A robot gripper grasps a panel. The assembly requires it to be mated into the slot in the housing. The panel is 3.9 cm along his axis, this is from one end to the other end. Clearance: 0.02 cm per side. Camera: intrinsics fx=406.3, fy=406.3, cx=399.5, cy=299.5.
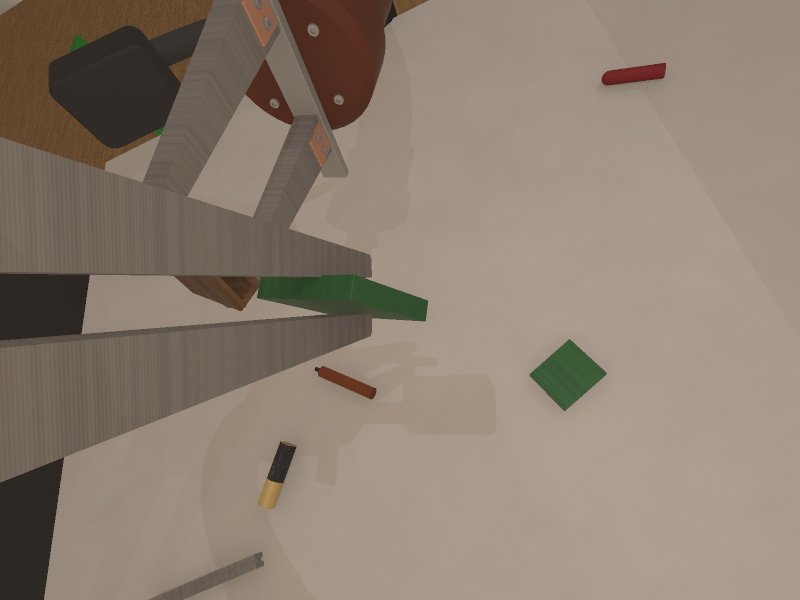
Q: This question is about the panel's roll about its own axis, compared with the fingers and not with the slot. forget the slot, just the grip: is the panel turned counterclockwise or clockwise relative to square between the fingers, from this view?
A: clockwise
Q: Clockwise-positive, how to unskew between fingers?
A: -13°
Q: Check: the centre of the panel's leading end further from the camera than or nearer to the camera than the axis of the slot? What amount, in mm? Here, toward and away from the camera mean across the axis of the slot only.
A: further, 3.4 mm
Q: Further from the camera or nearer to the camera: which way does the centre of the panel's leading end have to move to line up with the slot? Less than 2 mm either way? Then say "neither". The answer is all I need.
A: nearer
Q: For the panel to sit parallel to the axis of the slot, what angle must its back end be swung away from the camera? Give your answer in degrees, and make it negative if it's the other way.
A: 18
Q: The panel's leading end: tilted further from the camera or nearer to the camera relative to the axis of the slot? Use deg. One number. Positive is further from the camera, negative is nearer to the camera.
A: 18
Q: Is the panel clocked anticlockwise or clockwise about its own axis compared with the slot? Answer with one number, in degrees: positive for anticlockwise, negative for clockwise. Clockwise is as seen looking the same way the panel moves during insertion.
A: 24
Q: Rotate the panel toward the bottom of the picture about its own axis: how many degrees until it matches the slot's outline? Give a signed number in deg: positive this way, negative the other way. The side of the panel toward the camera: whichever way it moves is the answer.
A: -24
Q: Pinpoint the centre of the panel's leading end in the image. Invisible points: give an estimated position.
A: [301, 298]
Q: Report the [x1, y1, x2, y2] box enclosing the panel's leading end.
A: [256, 276, 339, 316]
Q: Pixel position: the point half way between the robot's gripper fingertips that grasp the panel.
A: [363, 295]
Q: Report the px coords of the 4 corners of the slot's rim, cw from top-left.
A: [202, 228], [252, 286], [242, 300], [188, 244]
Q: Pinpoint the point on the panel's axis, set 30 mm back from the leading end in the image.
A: [369, 300]
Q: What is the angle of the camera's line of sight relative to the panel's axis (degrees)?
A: 39 deg
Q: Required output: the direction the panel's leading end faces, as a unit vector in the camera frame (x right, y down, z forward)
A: [-0.79, -0.02, 0.61]
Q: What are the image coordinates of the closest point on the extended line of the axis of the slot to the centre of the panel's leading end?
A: [297, 292]
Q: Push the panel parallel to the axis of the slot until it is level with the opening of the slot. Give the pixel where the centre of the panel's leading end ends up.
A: [229, 273]
